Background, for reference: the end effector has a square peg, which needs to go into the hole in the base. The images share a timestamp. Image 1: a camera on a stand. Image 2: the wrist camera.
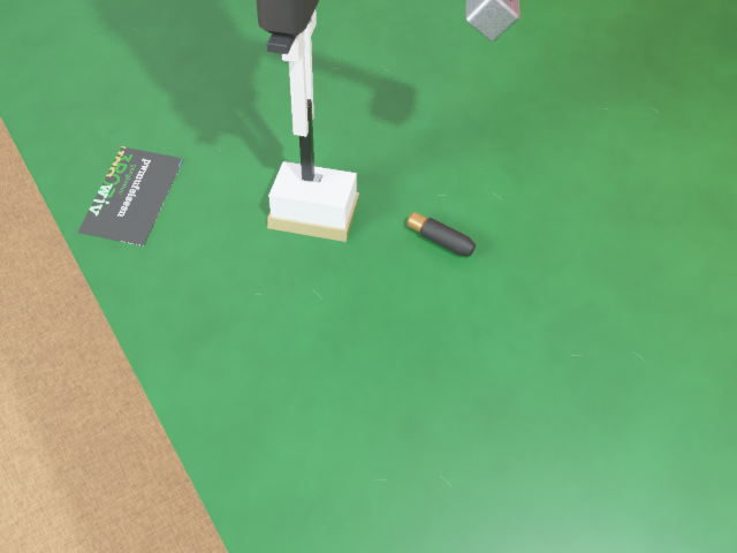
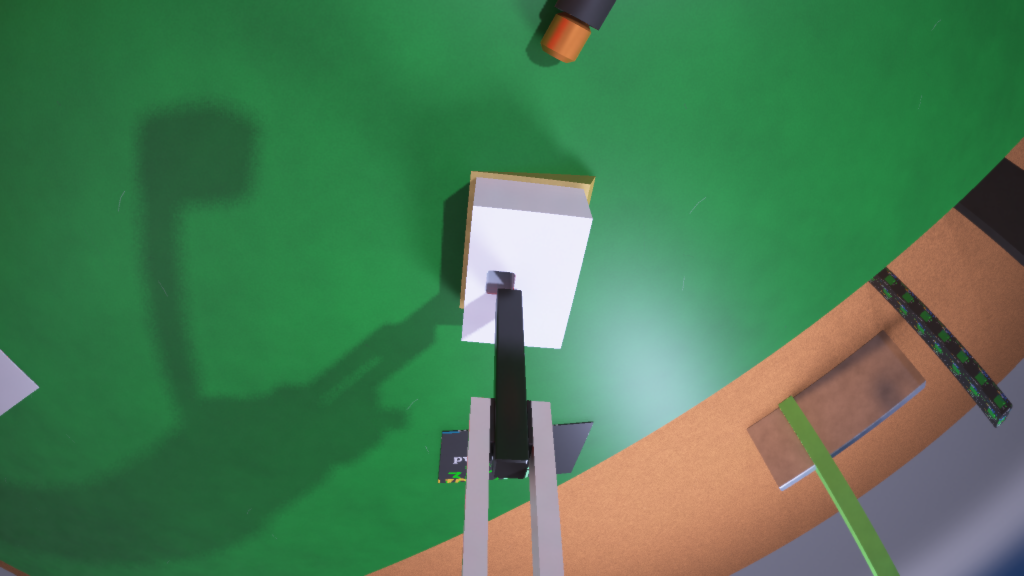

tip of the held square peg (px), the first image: [308, 177]
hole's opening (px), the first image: [315, 177]
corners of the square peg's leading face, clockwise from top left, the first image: [304, 173], [314, 175], [312, 181], [302, 180]
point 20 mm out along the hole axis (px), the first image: [314, 157]
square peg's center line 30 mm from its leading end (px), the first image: [306, 146]
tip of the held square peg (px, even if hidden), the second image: [508, 298]
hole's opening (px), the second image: [499, 283]
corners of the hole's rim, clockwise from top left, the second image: [487, 270], [515, 273], [512, 295], [484, 292]
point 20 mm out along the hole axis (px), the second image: [499, 321]
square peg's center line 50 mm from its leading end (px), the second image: [509, 411]
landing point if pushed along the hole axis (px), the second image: [508, 294]
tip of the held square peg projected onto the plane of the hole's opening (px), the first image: [308, 179]

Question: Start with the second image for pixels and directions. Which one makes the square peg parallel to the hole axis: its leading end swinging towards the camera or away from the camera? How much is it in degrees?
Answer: 0°

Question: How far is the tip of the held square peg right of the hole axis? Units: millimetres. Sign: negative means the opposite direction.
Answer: 3.0

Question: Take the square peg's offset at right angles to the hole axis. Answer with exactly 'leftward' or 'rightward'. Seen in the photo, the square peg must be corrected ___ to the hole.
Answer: leftward

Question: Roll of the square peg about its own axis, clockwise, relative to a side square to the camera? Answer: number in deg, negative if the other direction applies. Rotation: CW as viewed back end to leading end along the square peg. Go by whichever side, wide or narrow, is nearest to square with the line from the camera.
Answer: 7

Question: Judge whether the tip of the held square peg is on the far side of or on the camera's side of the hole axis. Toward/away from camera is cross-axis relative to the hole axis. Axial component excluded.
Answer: far side

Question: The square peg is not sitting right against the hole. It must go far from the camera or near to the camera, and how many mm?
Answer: Near to the camera, by 4.9 mm.
